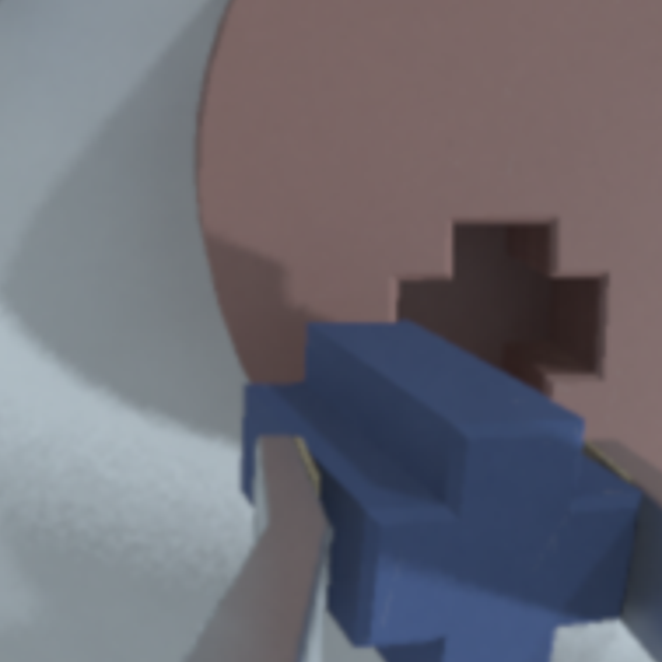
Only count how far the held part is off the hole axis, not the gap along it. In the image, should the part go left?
No

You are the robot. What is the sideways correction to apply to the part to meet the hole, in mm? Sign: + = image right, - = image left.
+24.4 mm

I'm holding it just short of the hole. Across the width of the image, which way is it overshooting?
To the left.

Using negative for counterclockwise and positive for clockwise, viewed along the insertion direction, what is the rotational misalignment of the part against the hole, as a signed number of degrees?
+3°

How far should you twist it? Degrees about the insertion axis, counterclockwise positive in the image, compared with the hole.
+3

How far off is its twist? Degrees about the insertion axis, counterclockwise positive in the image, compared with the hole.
-3

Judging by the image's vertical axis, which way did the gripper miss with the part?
Down

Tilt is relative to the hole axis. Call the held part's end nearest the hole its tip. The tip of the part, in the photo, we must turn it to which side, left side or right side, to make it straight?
right

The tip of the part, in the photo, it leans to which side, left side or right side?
left

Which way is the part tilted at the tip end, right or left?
Left
